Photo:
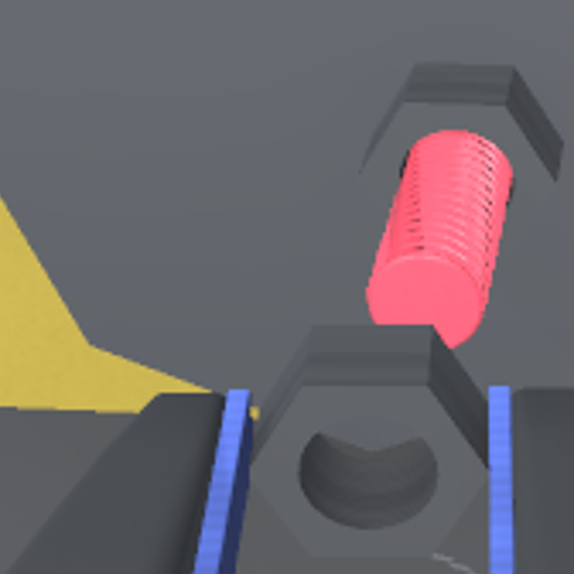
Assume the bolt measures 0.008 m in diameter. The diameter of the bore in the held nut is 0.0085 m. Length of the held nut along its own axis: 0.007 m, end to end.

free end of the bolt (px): (424,305)
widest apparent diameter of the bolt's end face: 116 px
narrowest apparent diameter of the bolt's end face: 96 px
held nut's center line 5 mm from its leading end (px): (370,455)
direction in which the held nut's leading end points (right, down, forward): [-0.01, -0.42, 0.91]
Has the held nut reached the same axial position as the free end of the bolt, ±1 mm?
no
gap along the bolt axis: 7.0 mm
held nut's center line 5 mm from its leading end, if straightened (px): (362,454)
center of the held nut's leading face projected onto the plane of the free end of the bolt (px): (393,343)
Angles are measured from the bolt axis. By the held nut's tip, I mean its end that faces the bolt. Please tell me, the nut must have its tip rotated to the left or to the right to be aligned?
To the right.
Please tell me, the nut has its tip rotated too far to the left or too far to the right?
Too far to the left.
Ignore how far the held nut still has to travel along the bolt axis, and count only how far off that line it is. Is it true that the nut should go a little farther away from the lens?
No
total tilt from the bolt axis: 5.3 degrees
